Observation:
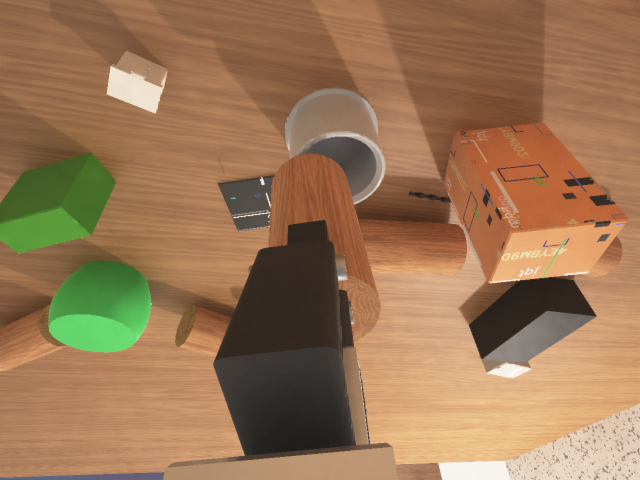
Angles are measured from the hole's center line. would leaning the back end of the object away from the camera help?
yes

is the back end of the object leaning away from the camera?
no

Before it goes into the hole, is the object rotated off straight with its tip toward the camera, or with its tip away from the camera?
It's rotated with its tip away from the camera.

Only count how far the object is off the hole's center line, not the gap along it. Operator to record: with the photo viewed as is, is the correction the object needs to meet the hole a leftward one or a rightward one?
Rightward

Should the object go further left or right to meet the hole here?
right
